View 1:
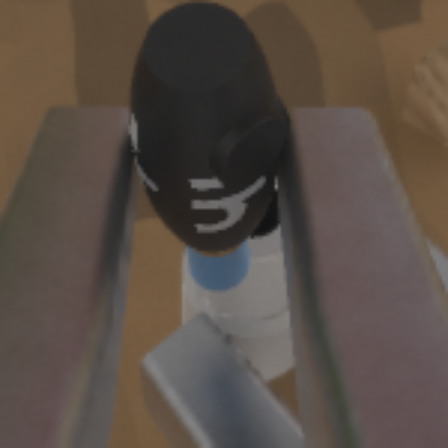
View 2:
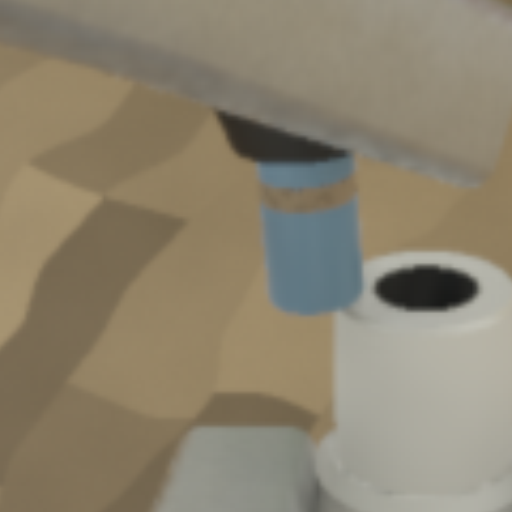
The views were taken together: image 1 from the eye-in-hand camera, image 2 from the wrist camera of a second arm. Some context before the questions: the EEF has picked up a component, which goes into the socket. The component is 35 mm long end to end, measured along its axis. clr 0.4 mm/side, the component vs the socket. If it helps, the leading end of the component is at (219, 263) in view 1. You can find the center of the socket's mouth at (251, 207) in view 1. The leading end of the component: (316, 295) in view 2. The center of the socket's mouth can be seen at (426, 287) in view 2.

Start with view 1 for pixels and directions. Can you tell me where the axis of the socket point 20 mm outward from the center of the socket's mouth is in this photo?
(257, 90)

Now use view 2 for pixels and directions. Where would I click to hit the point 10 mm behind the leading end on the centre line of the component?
(304, 146)

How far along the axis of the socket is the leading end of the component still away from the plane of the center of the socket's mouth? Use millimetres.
0.9 mm

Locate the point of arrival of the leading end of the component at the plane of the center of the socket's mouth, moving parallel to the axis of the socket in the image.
(316, 308)

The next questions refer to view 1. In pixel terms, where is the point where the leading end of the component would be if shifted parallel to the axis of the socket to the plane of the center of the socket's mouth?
(219, 268)

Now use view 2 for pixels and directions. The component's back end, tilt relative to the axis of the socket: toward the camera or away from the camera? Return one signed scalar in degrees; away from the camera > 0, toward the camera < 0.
1

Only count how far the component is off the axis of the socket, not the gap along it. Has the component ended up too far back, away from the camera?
No

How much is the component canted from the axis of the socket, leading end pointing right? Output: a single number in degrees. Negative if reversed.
3

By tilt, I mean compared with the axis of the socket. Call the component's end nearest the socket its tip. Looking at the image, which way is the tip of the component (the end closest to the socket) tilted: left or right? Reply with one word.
right

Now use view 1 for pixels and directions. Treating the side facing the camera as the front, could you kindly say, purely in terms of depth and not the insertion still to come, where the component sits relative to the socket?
In front of it

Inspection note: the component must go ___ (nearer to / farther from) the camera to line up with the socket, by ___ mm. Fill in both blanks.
Farther from, 6.9 mm
